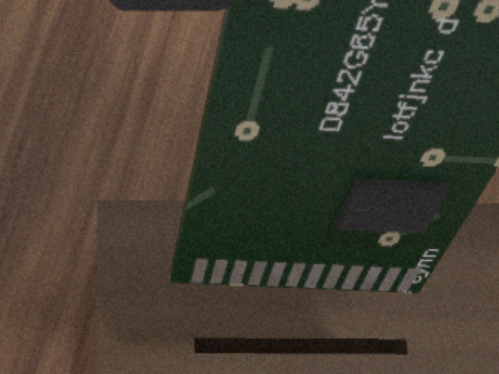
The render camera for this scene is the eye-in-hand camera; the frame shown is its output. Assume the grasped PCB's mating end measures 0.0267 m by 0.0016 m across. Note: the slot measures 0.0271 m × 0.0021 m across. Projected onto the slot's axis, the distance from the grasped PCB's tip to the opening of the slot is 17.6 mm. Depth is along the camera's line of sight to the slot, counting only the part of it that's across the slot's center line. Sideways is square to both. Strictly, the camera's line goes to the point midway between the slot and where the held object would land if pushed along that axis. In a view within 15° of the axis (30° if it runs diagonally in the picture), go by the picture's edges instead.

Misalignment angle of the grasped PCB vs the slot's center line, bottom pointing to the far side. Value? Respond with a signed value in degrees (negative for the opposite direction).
-15

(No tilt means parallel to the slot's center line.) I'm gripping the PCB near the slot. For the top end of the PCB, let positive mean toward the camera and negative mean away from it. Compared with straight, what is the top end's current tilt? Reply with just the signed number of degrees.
-15

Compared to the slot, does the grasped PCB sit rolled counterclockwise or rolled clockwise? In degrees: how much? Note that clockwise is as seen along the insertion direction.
0 deg

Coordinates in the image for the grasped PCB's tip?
(294, 283)

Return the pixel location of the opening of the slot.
(300, 346)

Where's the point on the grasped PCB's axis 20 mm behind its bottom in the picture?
(359, 128)

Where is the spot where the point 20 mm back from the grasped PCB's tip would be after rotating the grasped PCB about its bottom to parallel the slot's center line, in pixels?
(351, 179)

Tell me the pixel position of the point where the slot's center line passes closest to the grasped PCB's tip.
(340, 287)

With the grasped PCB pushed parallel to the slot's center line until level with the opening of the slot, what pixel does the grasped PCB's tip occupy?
(262, 342)

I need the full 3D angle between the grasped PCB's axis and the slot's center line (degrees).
16 deg
